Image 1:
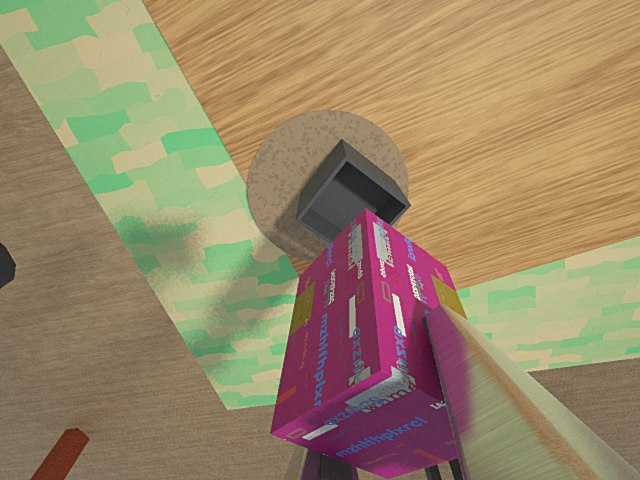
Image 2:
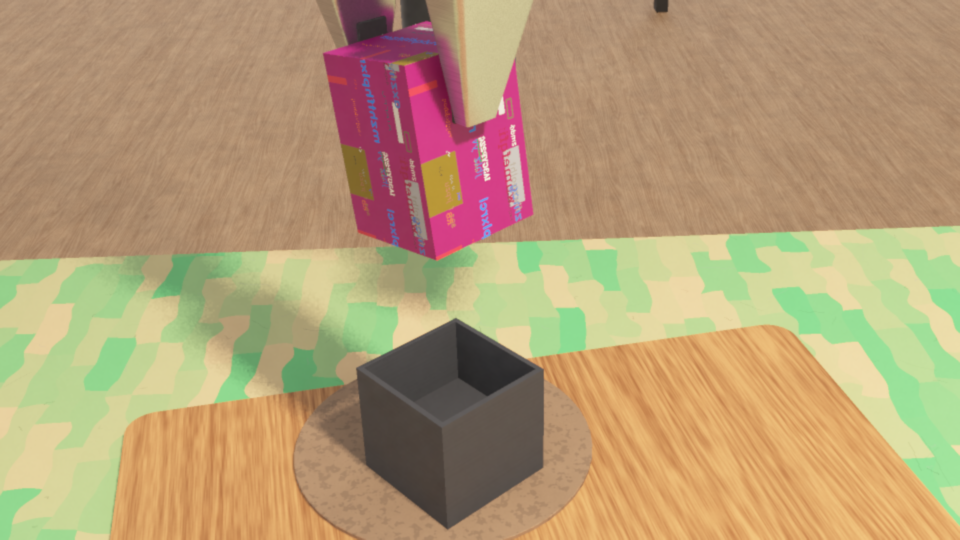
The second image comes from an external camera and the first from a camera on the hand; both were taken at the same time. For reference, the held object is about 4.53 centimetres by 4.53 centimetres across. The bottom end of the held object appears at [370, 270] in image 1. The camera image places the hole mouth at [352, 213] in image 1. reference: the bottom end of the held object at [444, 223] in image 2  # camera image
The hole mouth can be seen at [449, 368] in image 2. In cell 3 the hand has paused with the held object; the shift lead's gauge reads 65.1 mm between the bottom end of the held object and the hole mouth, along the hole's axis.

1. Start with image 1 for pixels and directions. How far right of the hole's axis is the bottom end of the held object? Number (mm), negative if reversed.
2
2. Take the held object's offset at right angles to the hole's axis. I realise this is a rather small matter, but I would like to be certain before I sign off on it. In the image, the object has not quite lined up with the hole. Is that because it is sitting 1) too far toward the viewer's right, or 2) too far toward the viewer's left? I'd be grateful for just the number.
1
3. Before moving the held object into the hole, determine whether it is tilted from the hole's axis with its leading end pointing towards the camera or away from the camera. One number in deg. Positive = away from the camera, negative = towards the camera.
-5.7
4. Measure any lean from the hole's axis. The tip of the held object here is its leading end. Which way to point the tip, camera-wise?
Away from the camera.
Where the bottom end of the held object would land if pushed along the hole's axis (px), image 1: [355, 210]
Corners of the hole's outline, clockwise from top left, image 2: [364, 367], [455, 321], [535, 368], [442, 422]
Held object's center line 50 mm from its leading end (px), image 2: [423, 88]
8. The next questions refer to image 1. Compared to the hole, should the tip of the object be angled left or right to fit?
Left.
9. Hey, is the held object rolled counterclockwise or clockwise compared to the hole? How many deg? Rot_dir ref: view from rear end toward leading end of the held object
Counterclockwise, 0.1 degrees
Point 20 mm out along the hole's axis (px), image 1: [355, 227]
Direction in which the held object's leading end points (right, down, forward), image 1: [0.08, -0.59, 0.81]
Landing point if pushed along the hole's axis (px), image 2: [452, 371]
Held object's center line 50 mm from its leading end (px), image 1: [379, 378]
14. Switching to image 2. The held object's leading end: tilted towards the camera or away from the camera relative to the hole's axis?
Towards
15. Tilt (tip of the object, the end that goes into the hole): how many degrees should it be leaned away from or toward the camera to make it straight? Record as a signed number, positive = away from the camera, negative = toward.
5.6°
